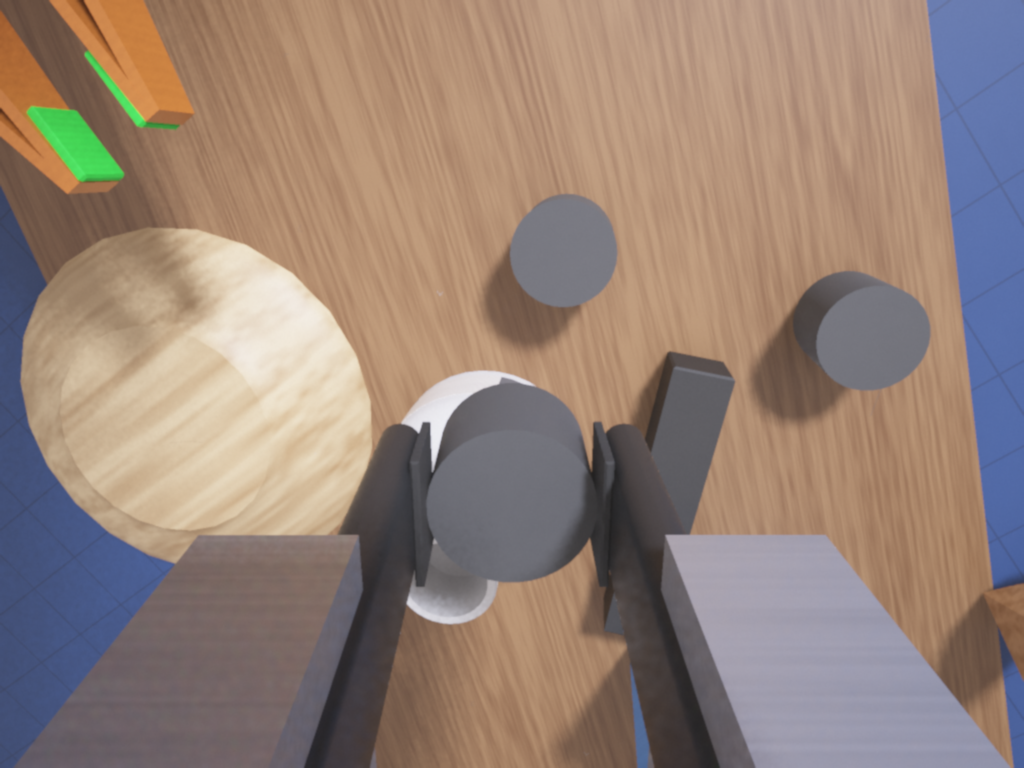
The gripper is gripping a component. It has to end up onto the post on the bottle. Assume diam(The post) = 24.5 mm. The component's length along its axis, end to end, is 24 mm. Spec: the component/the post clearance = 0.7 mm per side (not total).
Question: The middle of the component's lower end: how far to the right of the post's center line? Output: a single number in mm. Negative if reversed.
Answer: 5.3
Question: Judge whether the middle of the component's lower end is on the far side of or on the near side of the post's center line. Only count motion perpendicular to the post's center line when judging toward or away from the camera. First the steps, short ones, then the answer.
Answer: Leading end at [512, 450], post at [445, 580]
Gap along the axis ≈ 13.7 mm
Pushed straight on, it lands at [518, 425]
Its miss has a component of 170.3 px to the near side
Scale that way ≈ 3.94 px/mm
Offset = 170.3 / 3.94 = 43.2 mm
Final answer: near side
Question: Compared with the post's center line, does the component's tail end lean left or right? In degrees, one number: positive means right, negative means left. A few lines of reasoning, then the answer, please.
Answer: Leading end at [512, 450]
20 mm back along its center line: [512, 497]
If it were straight, that would be at [499, 496]
The difference has a component of 12.1 px right
At about 5.84 px/mm, that's 12.1 / 5.84 = 2.1 mm
Its tail end leans asin(2.1 / 20) = 6° that way, so its leading end points left
Final answer: 6
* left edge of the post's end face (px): [397, 565]
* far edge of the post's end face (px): [433, 620]
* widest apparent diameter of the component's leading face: 143 px
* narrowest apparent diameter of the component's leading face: 131 px
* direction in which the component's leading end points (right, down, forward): [0.00, -0.32, 0.95]
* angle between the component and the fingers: 0°
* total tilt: 6°
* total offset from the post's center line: 43.6 mm
